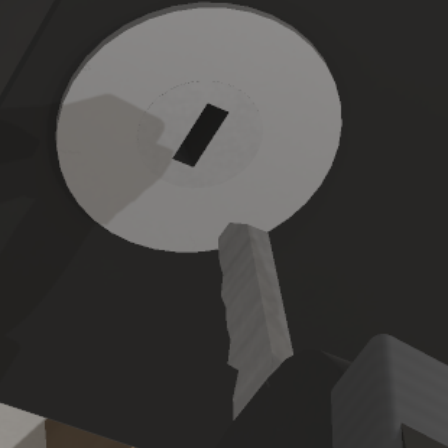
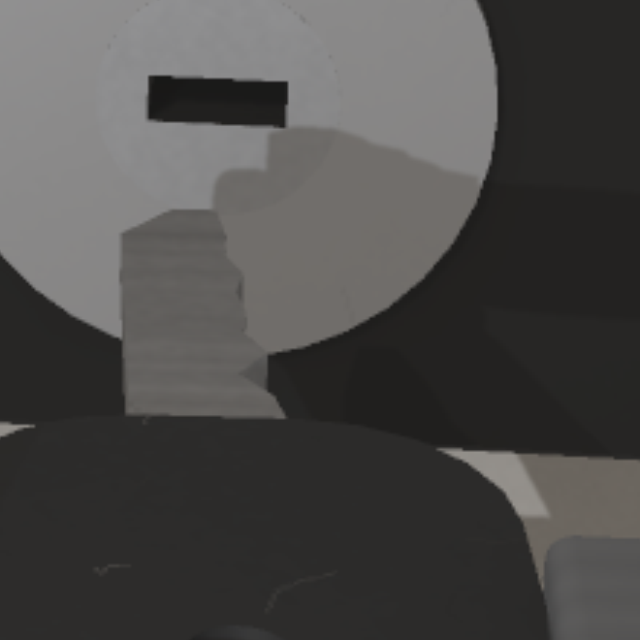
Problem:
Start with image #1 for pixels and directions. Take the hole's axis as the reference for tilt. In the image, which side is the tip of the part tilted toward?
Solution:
Right

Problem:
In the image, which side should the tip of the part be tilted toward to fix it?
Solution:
Left

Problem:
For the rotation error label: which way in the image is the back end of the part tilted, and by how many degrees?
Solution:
Left, 3°

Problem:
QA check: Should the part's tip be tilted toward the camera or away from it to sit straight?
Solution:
The tip should be tilted 3° away from the camera.

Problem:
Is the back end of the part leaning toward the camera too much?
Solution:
No

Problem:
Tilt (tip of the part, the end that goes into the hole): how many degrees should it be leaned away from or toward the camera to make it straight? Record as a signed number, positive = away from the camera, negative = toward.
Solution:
3°

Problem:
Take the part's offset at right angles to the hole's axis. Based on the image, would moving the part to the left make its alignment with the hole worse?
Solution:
No

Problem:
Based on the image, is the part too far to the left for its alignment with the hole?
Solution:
No
